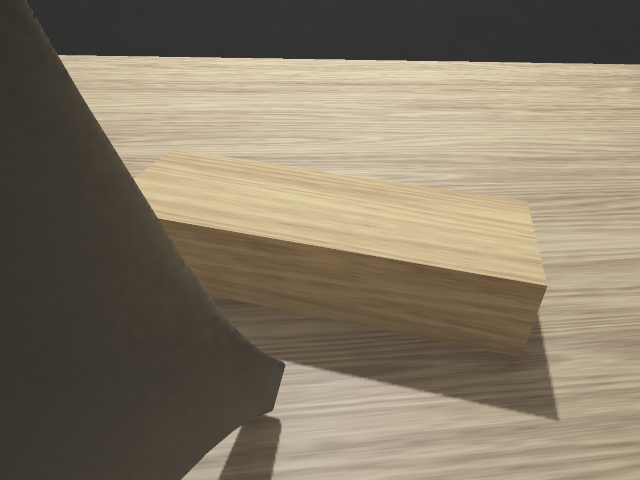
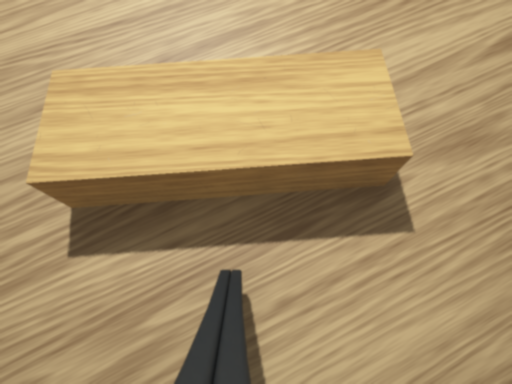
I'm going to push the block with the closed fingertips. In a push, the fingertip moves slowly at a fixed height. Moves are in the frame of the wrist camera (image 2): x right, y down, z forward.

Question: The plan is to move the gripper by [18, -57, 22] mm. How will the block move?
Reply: It slides, and turns counterclockwise by about 25° (seen from above).

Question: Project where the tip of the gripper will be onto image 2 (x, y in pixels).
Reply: [277, 129]
